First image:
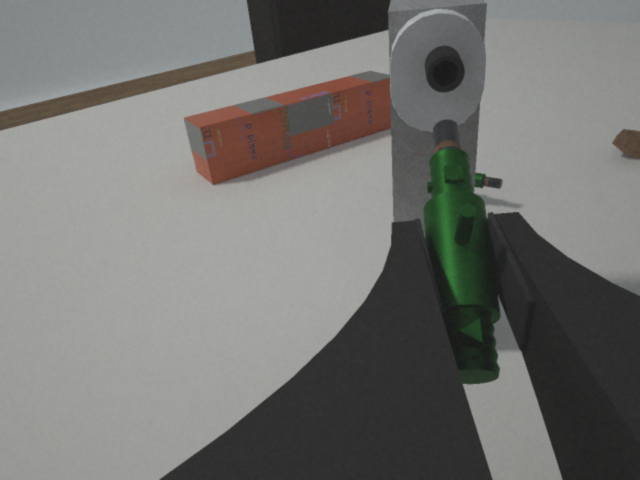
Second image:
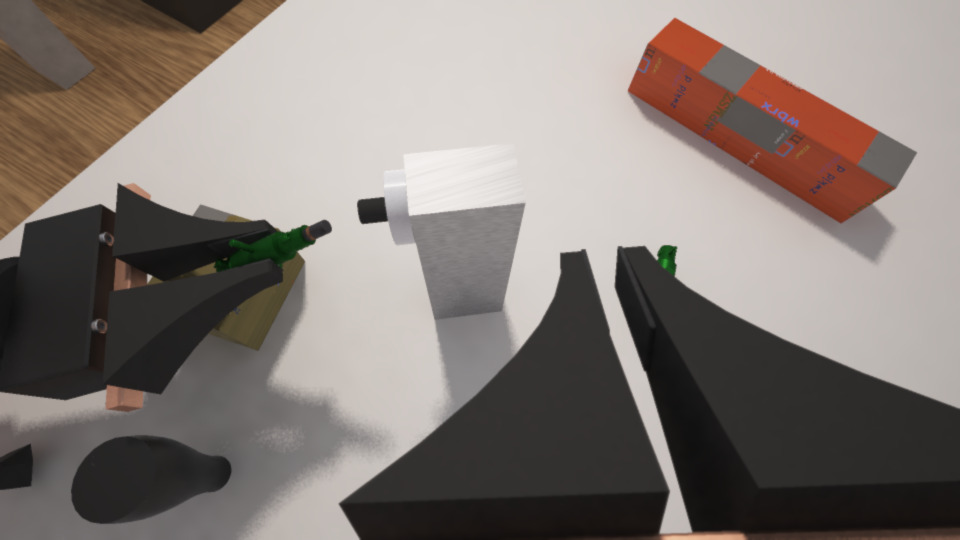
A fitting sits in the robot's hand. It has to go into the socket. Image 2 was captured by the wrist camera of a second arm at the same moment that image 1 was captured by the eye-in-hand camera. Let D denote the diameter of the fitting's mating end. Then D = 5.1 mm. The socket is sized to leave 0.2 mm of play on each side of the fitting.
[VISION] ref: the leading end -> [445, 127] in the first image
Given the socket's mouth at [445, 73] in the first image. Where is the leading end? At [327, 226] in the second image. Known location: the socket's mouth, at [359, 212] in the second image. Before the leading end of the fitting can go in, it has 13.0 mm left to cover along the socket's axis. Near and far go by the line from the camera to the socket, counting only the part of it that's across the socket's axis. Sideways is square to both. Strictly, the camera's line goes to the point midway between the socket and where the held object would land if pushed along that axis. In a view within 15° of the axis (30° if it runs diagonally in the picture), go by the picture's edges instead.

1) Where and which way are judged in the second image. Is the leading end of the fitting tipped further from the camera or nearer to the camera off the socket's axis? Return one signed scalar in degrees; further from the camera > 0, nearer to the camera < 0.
-24
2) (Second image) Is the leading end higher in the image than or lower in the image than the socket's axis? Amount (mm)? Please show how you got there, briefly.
Leading end at [327, 226], socket at [359, 212]
Gap along the axis ≈ 13.0 mm
Pushed straight in, it lands at [364, 222]
Its miss has a component of 10.4 px toward the bottom of the picture
Scale that way ≈ 2.94 px/mm
Offset = 10.4 / 2.94 = 3.5 mm
=> 3.5 mm lower
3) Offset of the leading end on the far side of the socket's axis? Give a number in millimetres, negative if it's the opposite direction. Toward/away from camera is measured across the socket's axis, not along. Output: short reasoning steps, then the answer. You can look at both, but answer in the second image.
The second image: leading end at [327, 226], socket at [359, 212]
The first image: leading end at [445, 127], socket at [445, 73]
Let g be the gap along the axis, d the offset away from the second image's camera, and s the offset downward in the second image
s ≈ 3.5 mm
In the second image it looks 11.7 mm out along the axis: 0.99 g - 0.17 d = 11.7
In the first image it looks -2.9 mm across the axis (right is positive): -0.75 d + 0.66 s = -2.9
Solving: g = 13.0 mm, d = 6.9 mm
=> 6.9
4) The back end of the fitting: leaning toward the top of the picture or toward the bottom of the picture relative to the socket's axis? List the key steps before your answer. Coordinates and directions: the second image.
Leading end at [327, 226]
30 mm back along its center line: [265, 254]
If it were straight, that would be at [238, 235]
The difference has a component of 22.3 px toward the bottom of the picture
At about 2.81 px/mm, that's 22.3 / 2.81 = 7.9 mm
Its back end leans asin(7.9 / 30) = 15° that way, so its leading end points toward the top of the picture
=> Down
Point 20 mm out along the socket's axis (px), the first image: [452, 99]
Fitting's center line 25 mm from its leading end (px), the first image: [455, 229]
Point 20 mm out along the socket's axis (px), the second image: [298, 218]
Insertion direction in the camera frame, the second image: [0.99, -0.12, 0.08]
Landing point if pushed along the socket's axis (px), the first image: [441, 109]
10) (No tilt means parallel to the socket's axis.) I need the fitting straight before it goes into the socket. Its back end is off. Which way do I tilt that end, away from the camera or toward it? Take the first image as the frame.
Toward the camera.
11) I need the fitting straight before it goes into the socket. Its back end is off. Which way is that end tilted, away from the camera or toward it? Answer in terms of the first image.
Away from the camera.
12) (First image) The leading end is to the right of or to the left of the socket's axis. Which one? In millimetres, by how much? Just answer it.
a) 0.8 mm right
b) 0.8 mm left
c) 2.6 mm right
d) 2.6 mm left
d
